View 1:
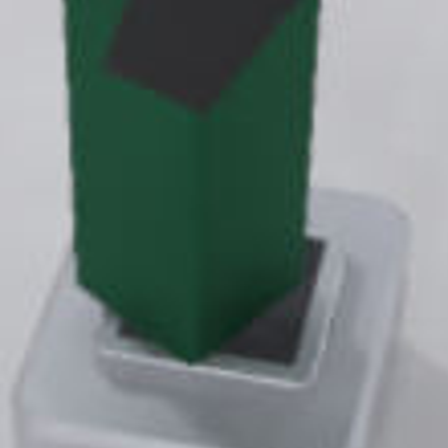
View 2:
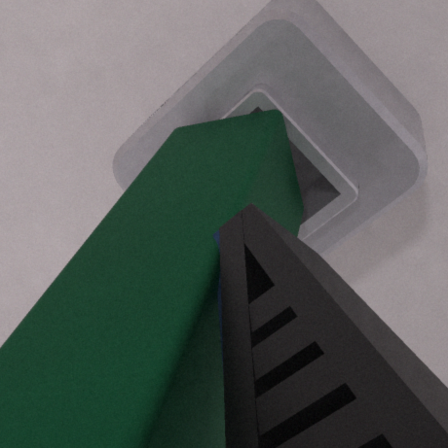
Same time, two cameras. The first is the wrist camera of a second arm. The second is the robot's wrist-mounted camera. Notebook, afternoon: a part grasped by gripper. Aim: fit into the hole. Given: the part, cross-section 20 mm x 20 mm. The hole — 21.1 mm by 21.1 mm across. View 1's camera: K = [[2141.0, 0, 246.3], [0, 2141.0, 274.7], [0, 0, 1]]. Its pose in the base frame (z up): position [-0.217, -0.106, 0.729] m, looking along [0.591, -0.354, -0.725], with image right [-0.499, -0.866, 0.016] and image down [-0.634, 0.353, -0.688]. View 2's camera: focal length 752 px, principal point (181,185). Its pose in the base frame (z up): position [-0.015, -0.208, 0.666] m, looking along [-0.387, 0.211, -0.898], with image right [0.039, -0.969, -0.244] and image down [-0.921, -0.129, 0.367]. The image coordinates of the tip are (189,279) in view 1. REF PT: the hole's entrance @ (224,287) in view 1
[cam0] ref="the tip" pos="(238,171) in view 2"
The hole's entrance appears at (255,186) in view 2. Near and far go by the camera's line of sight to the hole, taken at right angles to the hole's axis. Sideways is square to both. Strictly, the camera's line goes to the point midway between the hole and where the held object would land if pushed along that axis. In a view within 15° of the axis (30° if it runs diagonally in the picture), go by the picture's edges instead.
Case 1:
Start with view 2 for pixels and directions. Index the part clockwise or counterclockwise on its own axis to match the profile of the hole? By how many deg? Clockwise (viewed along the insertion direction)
30 deg counterclockwise

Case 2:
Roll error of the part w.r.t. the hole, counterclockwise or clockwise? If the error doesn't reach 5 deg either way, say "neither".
Clockwise

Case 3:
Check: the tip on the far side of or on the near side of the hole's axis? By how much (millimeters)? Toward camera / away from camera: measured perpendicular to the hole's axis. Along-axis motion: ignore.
1.5 mm to the near side

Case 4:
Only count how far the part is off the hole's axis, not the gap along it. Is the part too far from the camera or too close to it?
Too close to the camera, by 1.5 mm.

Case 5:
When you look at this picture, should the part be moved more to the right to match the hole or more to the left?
right

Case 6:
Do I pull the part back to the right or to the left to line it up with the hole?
right

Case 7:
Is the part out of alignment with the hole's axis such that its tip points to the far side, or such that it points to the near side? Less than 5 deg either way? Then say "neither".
neither

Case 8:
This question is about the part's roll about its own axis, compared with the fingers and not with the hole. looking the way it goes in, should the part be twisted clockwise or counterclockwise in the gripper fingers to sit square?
counterclockwise

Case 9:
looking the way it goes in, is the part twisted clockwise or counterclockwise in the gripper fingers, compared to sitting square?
clockwise
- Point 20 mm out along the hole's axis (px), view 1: (226,164)
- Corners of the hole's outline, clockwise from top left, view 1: (159,212), (328,239), (294,367), (116,336)
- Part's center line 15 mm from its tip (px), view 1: (190,189)
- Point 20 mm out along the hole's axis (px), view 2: (235,234)
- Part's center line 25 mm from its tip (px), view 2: (208,233)
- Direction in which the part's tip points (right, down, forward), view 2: [0.24, -0.38, 0.89]
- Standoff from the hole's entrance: 0.5 mm
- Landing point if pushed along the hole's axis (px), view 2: (238,170)
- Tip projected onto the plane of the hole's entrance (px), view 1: (189,282)

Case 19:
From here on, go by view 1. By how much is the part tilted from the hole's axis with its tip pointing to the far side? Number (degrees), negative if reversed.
0
